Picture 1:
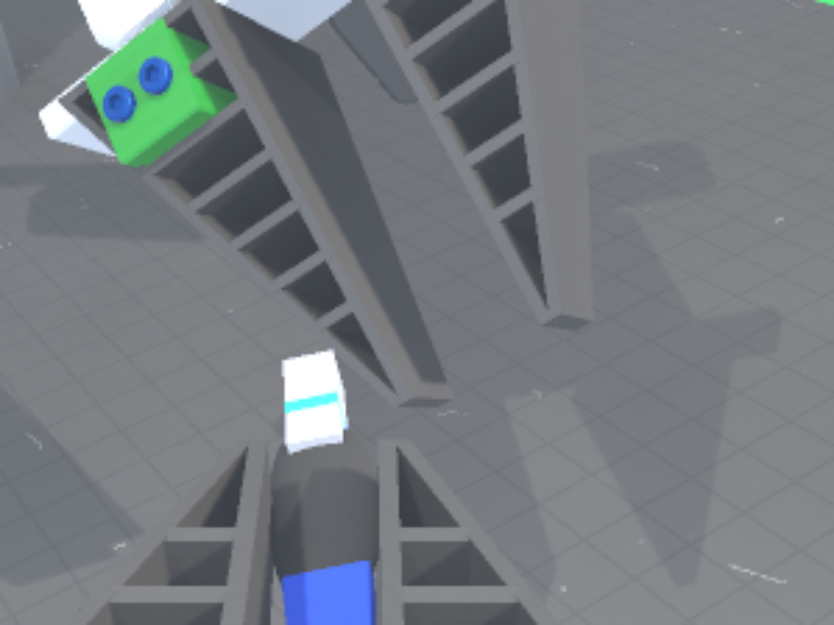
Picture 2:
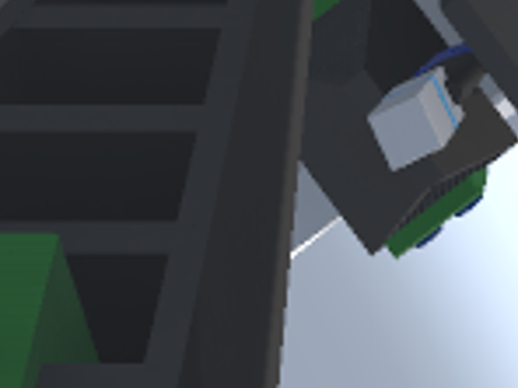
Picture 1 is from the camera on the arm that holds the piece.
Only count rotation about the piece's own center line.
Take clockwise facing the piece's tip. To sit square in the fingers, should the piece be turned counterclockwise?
Yes

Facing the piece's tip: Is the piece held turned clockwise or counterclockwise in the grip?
Clockwise
